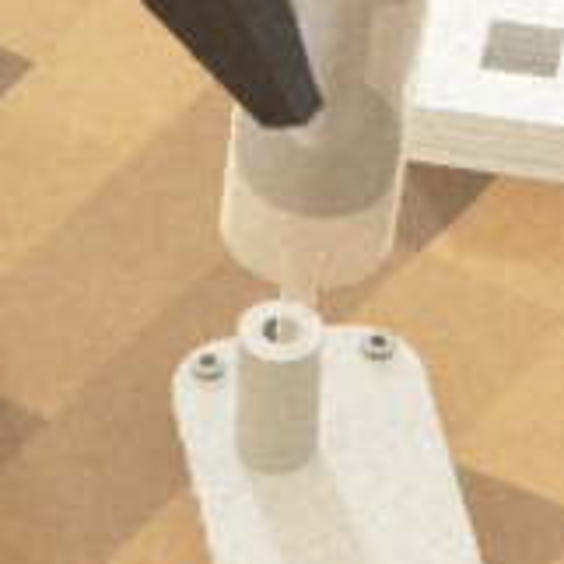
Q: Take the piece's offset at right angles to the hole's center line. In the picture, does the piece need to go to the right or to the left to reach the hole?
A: It needs to go to the left.
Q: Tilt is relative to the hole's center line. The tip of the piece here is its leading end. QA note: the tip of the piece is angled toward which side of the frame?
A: Left
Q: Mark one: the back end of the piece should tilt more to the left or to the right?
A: left
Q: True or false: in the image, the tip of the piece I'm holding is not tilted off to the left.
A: False
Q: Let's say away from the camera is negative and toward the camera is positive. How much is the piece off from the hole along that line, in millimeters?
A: +8.3 mm
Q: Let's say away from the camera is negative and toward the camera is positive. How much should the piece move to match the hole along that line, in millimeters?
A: -8.3 mm
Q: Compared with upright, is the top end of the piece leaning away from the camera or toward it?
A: toward
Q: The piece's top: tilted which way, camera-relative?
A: Toward the camera.
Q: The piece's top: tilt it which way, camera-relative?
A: Away from the camera.
